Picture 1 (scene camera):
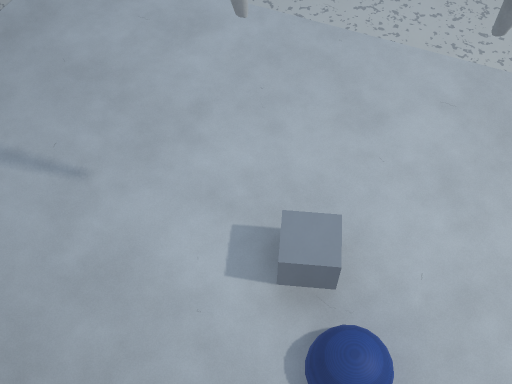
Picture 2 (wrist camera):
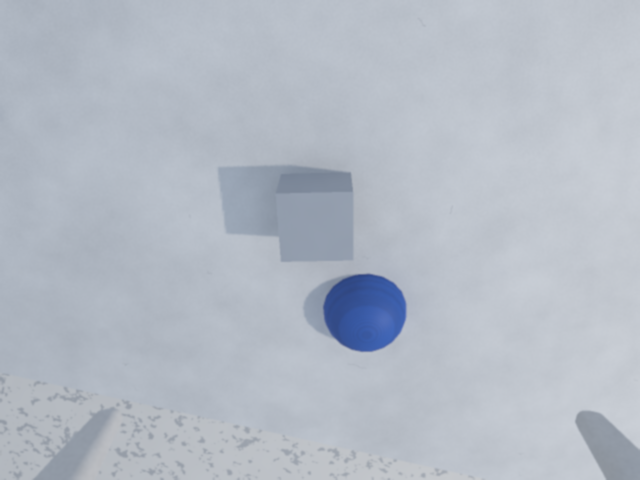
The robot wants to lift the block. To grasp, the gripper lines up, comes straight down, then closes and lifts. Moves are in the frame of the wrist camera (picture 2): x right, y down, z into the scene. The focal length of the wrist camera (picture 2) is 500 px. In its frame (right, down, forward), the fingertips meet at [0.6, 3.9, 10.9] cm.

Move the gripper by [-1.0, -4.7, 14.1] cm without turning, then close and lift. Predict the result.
It's held firmly, and lifts cleanly.

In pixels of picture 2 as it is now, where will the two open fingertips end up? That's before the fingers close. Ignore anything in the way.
[212, 222] and [410, 222]

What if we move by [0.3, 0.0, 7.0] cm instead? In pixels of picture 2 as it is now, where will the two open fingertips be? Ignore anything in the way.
[208, 347] and [484, 347]

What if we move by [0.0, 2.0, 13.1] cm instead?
[229, 361] and [435, 362]
